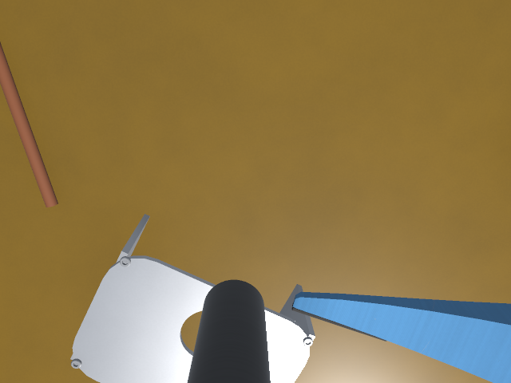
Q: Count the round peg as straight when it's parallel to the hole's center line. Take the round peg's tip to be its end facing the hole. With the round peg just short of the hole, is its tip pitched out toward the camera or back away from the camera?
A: Back away from the camera

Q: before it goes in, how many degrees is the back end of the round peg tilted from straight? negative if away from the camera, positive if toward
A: +4°

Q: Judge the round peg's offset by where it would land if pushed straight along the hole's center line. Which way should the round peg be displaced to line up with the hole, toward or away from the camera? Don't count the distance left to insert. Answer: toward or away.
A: away

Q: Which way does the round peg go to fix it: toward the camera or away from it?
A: Away from the camera, 21.6 mm.

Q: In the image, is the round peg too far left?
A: No

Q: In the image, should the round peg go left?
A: Yes

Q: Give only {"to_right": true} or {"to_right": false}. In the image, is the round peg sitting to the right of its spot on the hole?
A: {"to_right": true}
